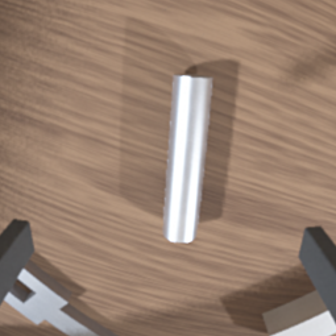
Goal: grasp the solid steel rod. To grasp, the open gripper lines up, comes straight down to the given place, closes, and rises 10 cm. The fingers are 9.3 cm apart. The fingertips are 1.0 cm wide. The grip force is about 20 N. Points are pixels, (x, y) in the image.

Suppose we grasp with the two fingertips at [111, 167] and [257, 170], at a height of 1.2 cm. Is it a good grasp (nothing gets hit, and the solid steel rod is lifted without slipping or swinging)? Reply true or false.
true
